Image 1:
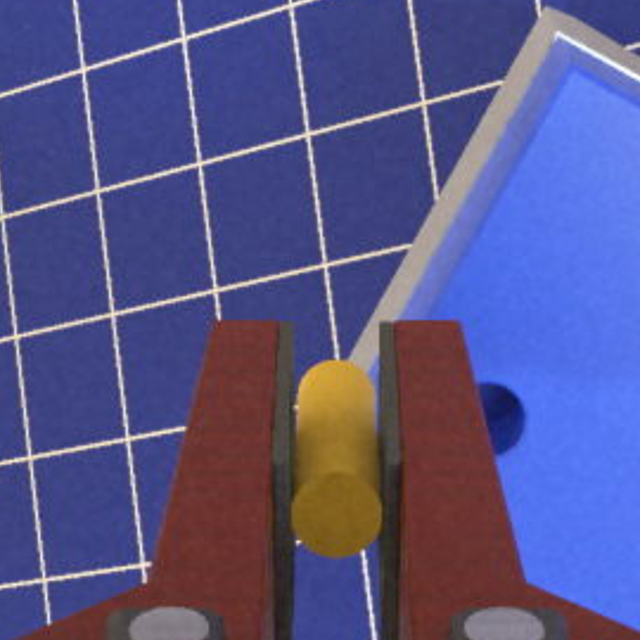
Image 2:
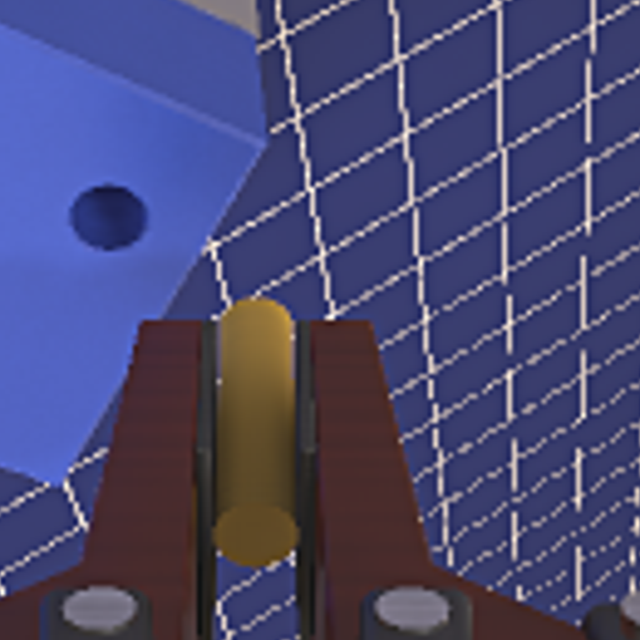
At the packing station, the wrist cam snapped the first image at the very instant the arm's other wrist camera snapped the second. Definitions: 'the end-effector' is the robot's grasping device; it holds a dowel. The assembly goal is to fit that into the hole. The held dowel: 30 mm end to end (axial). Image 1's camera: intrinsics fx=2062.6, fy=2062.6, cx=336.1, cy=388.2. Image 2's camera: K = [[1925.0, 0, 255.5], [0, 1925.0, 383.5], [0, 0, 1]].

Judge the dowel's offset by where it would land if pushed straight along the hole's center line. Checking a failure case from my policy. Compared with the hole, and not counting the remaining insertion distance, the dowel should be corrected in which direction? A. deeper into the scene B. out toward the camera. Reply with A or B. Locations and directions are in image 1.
A
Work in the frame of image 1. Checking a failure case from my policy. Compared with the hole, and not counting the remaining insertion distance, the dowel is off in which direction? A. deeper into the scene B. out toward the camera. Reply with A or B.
B
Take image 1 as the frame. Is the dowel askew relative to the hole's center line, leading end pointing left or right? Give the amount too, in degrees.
left, 3°
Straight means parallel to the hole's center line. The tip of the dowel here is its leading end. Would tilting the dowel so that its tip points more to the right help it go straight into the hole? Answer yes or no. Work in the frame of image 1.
yes
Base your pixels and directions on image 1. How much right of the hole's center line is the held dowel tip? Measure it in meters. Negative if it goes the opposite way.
-0.0137
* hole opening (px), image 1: (486, 421)
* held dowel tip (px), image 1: (336, 396)
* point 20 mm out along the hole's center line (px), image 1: (489, 488)
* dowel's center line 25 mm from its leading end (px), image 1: (336, 493)
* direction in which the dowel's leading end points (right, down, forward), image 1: [0.00, -0.29, 0.96]
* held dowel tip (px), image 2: (256, 327)
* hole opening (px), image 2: (108, 220)
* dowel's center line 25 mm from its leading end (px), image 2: (256, 497)
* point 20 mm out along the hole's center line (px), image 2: (107, 342)
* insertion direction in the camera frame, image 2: [-0.06, -0.60, 0.80]
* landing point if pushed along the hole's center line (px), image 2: (249, 262)
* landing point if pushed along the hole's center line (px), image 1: (343, 364)
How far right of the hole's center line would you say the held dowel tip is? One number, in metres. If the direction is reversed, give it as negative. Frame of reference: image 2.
0.0133
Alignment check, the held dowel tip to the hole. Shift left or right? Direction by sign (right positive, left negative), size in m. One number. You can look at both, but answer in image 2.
-0.0133
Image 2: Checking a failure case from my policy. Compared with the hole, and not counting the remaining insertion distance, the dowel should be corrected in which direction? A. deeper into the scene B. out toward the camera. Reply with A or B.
B
